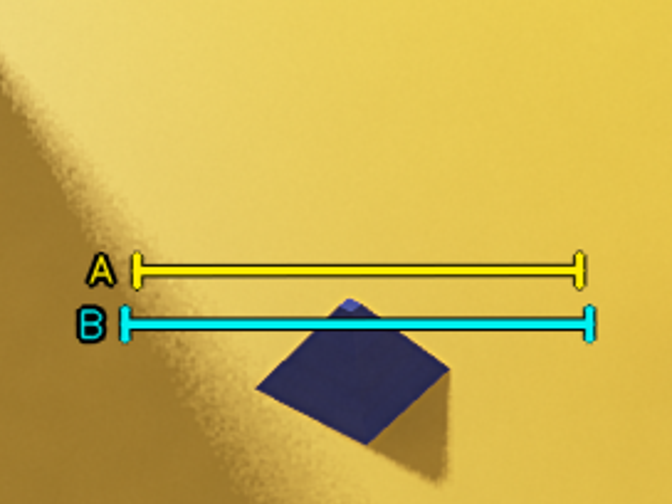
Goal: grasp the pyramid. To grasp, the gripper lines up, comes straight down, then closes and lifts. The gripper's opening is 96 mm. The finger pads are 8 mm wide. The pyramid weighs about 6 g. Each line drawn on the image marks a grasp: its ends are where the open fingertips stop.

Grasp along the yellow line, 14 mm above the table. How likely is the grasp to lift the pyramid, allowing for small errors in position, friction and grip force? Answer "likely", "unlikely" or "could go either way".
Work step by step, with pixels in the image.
Open fingertips: (137, 271) and (579, 270)
Way in: clear.
Between the pads: nothing. They close 8 mm to the side of it.
Answer: unlikely
